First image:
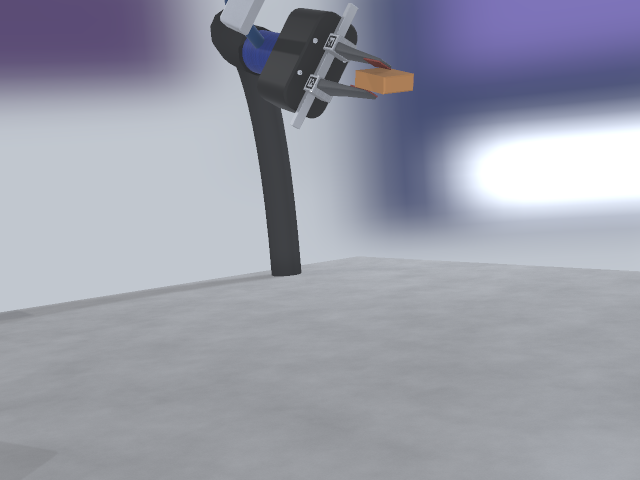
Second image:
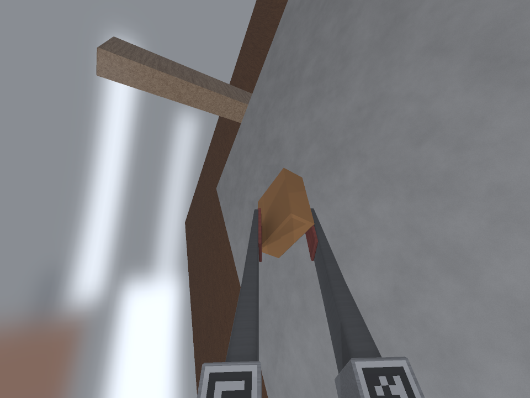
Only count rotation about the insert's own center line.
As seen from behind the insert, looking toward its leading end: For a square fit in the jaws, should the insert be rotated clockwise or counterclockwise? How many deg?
31.4 degrees counterclockwise

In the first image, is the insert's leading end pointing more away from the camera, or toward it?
toward
